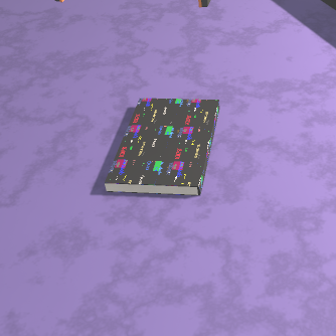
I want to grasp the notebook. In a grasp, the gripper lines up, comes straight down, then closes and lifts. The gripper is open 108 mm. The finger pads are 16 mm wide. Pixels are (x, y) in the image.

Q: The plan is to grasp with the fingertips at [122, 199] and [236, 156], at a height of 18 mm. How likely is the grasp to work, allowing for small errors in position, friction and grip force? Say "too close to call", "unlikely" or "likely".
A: unlikely
